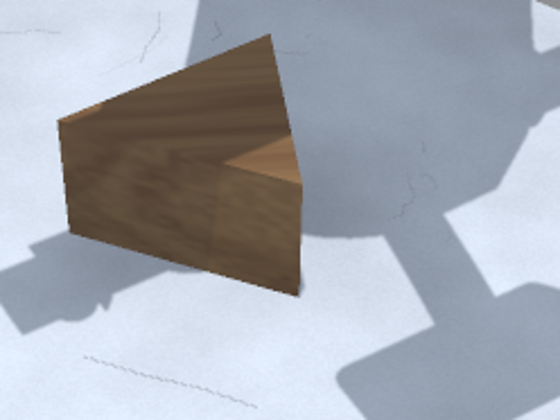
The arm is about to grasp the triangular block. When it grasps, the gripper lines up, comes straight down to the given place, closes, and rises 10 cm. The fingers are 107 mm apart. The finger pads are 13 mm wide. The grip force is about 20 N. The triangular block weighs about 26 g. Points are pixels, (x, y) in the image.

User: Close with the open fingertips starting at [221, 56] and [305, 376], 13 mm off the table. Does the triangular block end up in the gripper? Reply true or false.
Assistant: true
